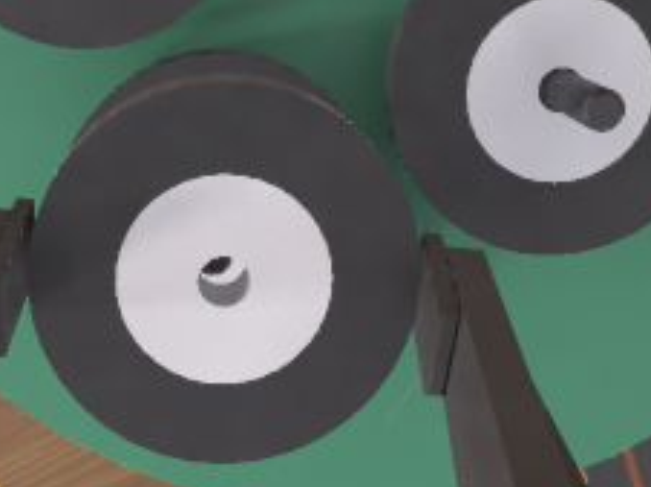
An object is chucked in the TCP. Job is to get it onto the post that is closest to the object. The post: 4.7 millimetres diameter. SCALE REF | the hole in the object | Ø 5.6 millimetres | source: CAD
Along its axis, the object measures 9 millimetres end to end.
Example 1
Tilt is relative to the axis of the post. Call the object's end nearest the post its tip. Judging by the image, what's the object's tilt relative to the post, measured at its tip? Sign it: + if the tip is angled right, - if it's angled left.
-3°

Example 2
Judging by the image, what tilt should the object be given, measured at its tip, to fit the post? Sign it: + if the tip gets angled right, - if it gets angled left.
3°

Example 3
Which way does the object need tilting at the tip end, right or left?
Right

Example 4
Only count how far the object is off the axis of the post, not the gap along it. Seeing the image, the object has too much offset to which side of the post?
The right

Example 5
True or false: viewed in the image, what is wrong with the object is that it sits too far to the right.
True
